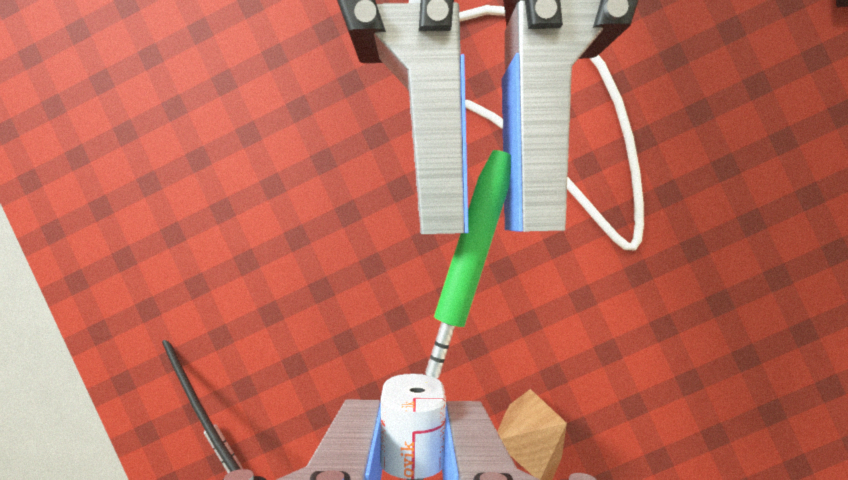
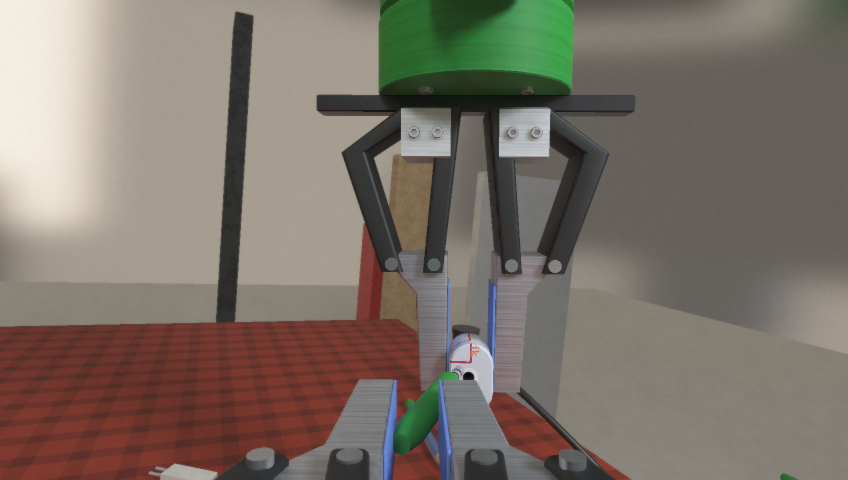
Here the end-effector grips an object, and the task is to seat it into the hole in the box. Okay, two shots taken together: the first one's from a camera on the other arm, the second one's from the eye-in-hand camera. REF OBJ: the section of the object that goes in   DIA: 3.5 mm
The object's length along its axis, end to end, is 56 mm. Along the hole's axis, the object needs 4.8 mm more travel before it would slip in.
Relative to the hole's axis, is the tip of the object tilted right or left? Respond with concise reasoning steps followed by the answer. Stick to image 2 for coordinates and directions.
Tip at (459, 370)
50 mm back along its center line: (409, 433)
If it were straight, that would be at (468, 438)
The difference has a component of 58.2 px left
At about 4.18 px/mm, that's 58.2 / 4.18 = 13.9 mm
Its back end leans asin(13.9 / 50) = 16° that way, so its tip points right
=> Right
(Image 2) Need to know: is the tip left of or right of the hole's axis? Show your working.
Tip at (459, 370), hole at (468, 377)
Gap along the axis ≈ 4.8 mm
Pushed straight in, it lands at (459, 365)
Its miss has a component of 7.6 px left
Scale that way ≈ 2.85 px/mm
Offset = 7.6 / 2.85 = 2.7 mm
=> Left
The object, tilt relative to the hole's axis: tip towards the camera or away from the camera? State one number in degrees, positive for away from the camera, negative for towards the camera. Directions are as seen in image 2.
+3
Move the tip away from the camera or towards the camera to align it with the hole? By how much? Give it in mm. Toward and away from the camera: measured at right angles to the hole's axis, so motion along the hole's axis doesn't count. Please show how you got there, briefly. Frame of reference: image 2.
Image 2: tip at (459, 370), hole at (468, 377)
Image 1: tip at (431, 376), hole at (417, 390)
Let g be the gap along the axis, d the offset away from image 2's camera, and s the offset to the right in image 2
s ≈ -2.7 mm
In image 2 it looks -2.8 mm out along the axis: 0.33 g + 0.94 d + 0.02 s = -2.8
In image 1 it looks 3.2 mm out along the axis: 0.94 g + 0.33 d - 0.06 s = 3.2
Solving: g = 4.9 mm, d = -4.6 mm
=> 4.6 mm away
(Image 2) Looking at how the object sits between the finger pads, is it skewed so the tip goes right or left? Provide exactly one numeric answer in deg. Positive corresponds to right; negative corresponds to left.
+19
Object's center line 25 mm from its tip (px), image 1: (463, 277)
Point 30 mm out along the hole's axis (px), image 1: (419, 270)
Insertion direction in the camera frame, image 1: [-0.02, 1.00, 0.04]
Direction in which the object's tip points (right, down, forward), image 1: [-0.30, 0.95, 0.03]
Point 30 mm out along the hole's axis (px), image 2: (474, 412)
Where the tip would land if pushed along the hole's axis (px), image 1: (431, 396)
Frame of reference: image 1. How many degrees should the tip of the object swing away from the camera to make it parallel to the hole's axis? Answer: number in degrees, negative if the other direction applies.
0
